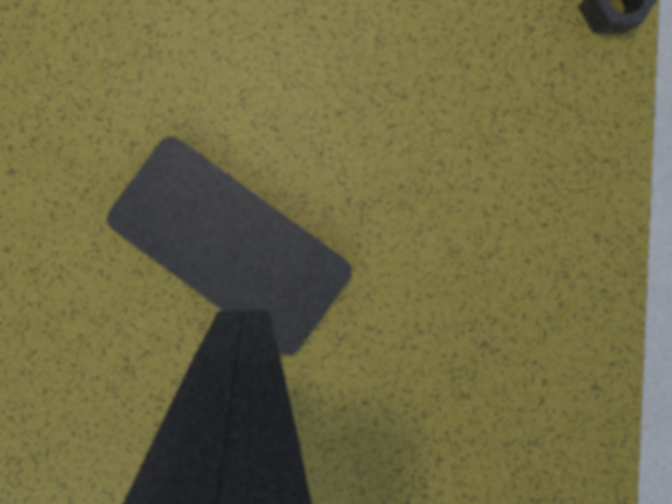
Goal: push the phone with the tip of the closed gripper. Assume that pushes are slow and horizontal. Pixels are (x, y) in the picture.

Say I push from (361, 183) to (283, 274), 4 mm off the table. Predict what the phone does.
It slides, and turns clockwise by about 25° (seen from above).
